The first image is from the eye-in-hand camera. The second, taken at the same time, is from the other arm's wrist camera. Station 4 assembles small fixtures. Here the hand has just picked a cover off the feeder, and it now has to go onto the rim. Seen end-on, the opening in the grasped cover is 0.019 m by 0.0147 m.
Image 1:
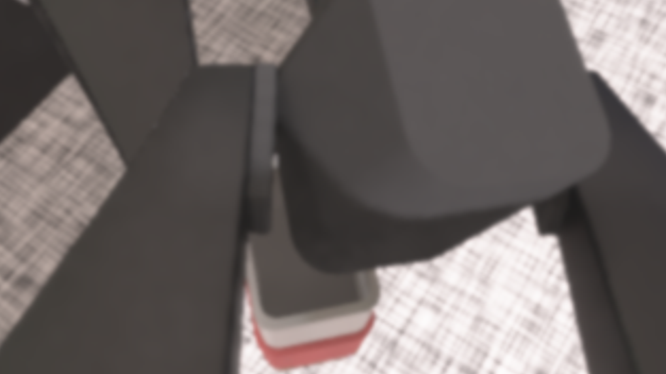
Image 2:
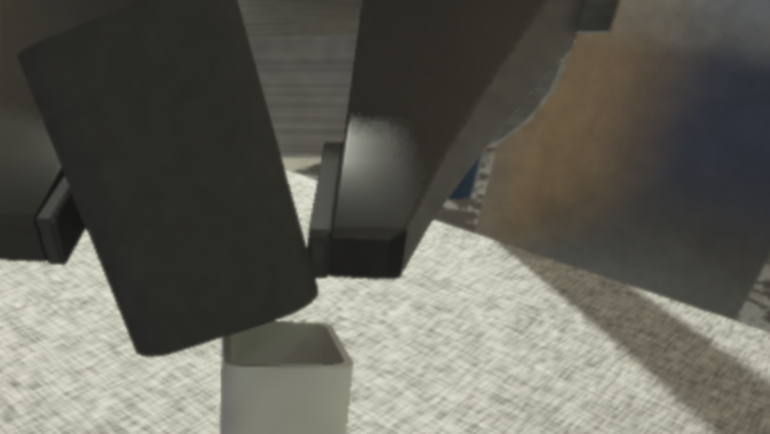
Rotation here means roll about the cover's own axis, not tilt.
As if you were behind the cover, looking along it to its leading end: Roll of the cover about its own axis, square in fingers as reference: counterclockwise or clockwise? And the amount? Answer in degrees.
12 degrees counterclockwise

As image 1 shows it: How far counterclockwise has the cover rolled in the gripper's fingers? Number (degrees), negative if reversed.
12
